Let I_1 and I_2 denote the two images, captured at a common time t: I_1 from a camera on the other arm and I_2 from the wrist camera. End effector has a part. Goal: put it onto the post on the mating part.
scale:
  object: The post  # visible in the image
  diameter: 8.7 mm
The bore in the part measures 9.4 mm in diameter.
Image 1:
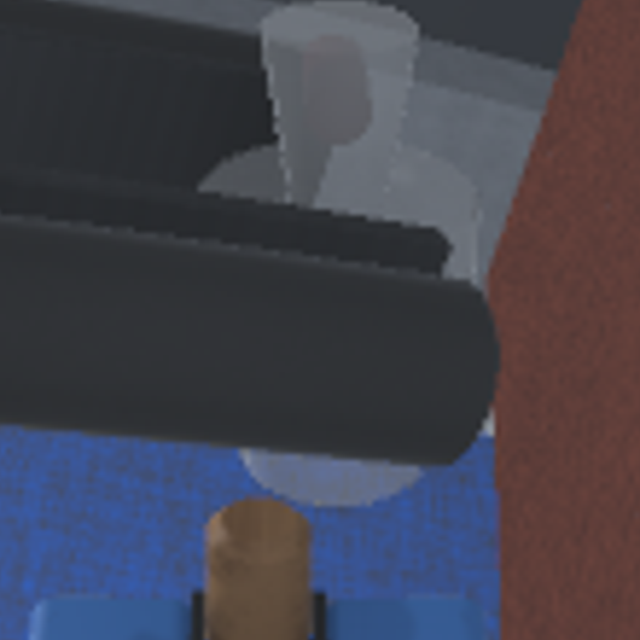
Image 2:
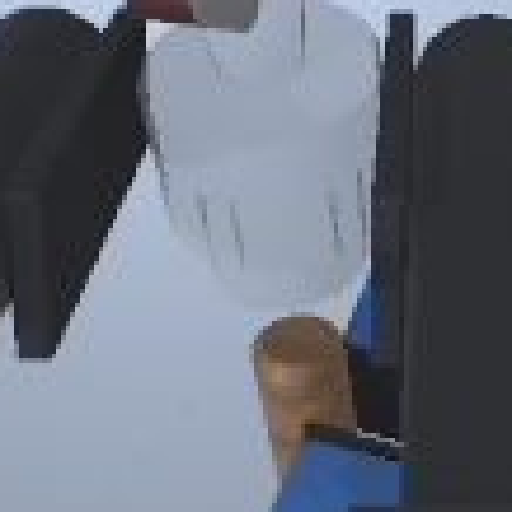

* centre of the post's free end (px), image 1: x=258, y=519
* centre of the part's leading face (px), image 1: x=334, y=453
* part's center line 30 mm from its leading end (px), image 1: x=338, y=108
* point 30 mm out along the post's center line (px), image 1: x=258, y=181
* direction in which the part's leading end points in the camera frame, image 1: [0.01, 0.80, 0.60]
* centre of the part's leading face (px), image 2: x=290, y=252
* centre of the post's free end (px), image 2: x=295, y=339
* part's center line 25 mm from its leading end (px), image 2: x=257, y=47
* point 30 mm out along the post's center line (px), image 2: x=247, y=92
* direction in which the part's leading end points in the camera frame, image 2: [0.03, 0.77, 0.64]
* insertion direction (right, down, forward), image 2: [0.05, 0.78, 0.63]
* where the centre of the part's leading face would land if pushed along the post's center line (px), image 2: x=297, y=290
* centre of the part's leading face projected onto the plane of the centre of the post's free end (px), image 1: x=333, y=506
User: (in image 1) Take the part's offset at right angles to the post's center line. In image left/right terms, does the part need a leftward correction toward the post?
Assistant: Yes
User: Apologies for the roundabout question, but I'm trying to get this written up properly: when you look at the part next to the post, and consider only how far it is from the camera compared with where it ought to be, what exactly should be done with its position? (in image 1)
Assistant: Move it closer to the camera
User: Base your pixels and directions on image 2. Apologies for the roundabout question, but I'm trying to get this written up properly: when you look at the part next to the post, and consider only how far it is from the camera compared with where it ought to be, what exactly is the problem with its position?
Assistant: It's too far from the camera
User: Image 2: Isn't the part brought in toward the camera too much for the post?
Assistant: No
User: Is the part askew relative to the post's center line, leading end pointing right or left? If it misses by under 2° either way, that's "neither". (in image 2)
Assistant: neither
